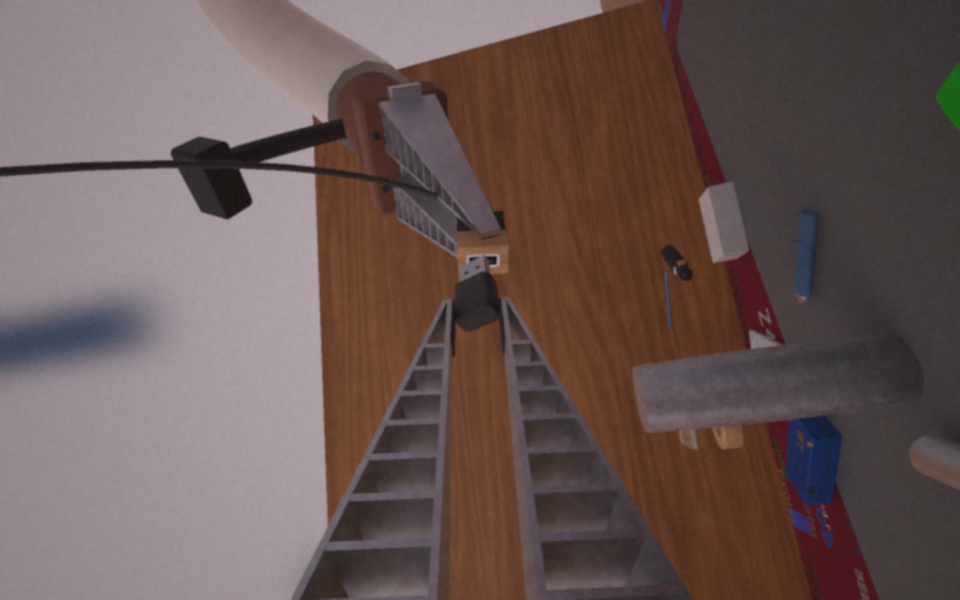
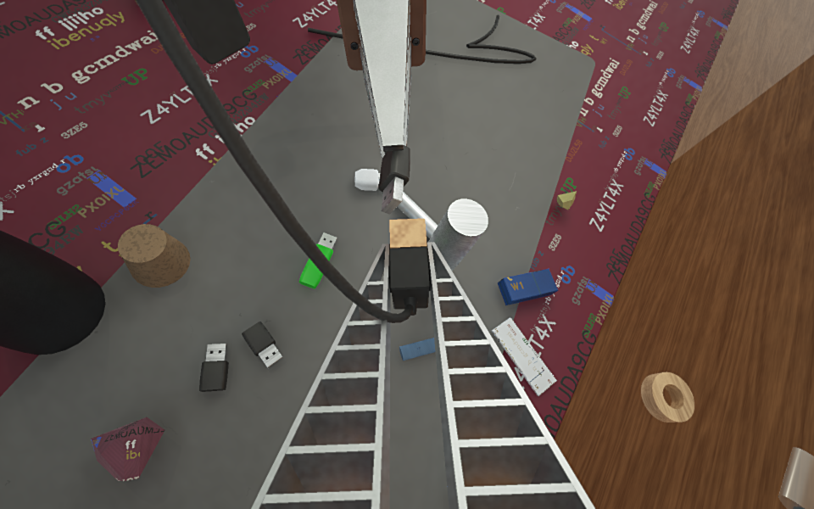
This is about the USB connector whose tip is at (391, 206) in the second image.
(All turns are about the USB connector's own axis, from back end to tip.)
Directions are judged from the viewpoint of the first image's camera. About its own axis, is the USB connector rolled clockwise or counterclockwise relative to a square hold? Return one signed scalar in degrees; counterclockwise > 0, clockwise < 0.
30
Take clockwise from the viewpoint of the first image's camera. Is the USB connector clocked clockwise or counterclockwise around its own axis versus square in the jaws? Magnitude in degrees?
Counterclockwise, 30°
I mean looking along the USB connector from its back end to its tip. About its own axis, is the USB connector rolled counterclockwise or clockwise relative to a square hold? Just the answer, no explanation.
Counterclockwise
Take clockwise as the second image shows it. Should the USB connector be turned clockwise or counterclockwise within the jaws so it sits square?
Counterclockwise
